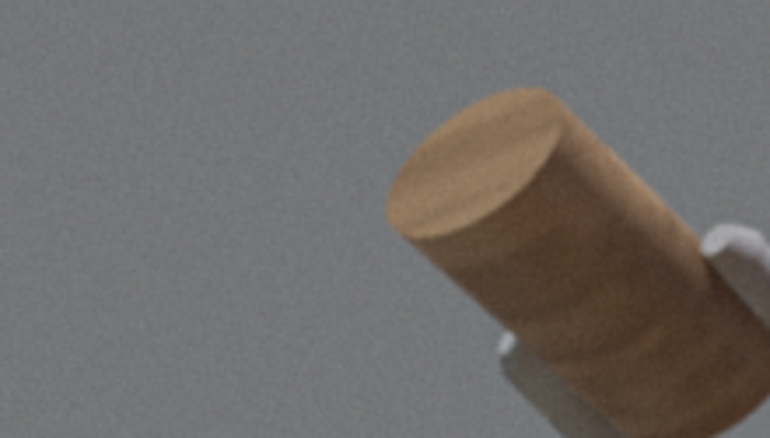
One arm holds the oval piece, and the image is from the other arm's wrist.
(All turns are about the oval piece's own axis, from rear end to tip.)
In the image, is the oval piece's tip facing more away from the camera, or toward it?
toward

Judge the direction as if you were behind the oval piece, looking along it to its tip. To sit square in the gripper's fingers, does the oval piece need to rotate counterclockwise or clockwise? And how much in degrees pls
7 degrees clockwise

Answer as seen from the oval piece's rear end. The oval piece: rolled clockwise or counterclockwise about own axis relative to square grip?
counterclockwise
